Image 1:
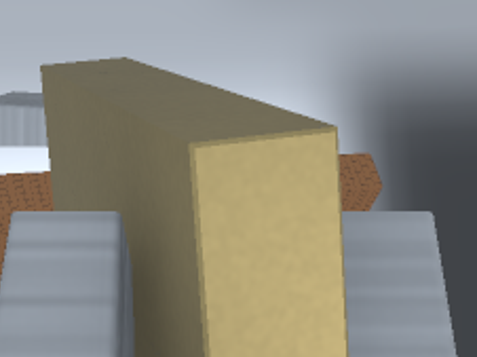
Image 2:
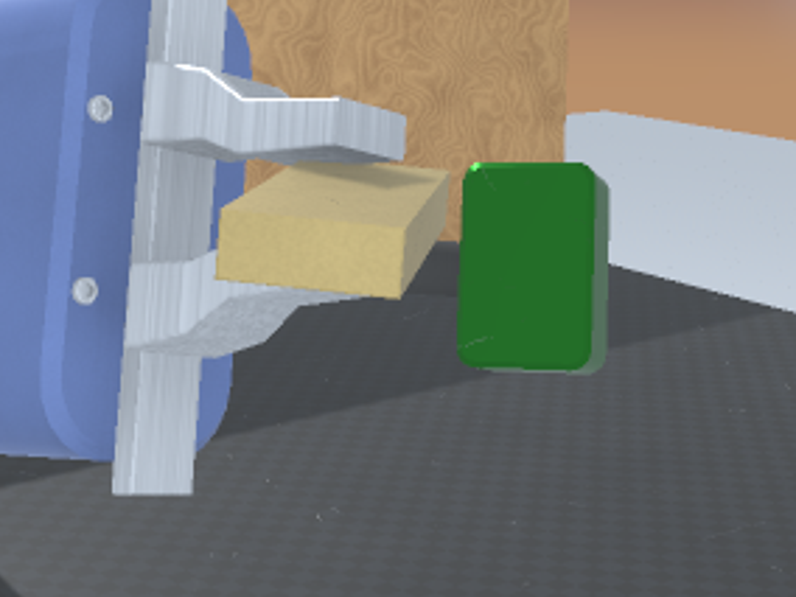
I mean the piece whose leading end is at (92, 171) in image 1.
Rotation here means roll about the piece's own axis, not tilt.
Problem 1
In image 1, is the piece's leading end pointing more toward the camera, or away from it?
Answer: away
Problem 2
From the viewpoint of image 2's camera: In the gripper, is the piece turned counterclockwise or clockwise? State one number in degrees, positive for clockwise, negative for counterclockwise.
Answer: 4
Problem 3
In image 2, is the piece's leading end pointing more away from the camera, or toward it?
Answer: toward
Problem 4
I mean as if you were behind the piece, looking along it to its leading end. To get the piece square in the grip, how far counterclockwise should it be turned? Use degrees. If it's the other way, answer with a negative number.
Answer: -4
